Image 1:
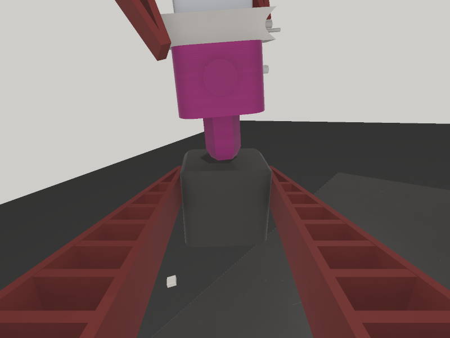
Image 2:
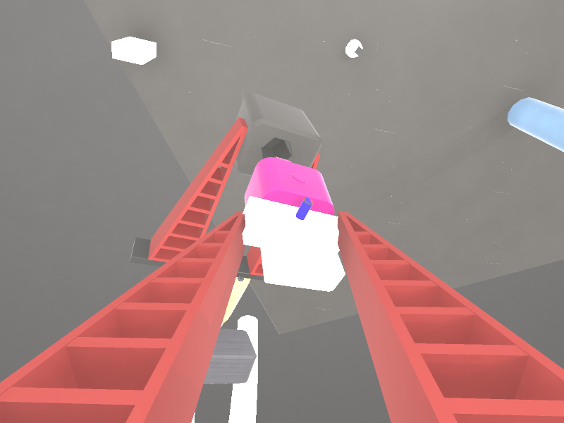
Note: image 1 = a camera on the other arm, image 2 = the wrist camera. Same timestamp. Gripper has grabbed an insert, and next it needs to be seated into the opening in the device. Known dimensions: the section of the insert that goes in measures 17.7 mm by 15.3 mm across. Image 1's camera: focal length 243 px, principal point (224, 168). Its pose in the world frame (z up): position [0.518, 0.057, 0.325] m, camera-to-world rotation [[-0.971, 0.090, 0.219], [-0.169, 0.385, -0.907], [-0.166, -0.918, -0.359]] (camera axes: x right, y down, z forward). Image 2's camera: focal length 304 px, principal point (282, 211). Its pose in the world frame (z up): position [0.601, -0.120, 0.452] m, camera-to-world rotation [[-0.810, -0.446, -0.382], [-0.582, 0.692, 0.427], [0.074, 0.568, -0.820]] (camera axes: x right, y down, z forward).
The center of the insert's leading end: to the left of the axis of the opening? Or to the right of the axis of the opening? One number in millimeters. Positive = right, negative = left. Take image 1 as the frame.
3
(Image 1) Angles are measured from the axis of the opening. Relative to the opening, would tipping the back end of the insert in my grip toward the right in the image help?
Yes
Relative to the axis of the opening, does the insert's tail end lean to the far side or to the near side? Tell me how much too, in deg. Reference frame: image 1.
1° to the near side
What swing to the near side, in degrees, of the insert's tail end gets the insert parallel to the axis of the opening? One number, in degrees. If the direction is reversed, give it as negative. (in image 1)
-1
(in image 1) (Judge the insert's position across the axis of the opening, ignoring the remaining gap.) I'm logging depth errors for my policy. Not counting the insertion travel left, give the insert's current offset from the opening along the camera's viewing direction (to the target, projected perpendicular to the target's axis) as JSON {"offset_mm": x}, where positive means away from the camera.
{"offset_mm": -7}
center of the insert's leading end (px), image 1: (224, 155)
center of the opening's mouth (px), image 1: (218, 157)
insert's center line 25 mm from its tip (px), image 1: (220, 106)
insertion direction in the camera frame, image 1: [0.00, 0.92, 0.39]
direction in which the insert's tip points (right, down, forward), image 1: [0.07, 0.91, 0.41]
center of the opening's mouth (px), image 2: (277, 152)
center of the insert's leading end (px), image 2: (278, 166)
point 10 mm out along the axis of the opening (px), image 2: (280, 161)
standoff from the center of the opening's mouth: 3 mm
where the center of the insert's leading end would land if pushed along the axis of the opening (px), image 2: (276, 163)
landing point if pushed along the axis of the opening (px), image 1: (224, 161)
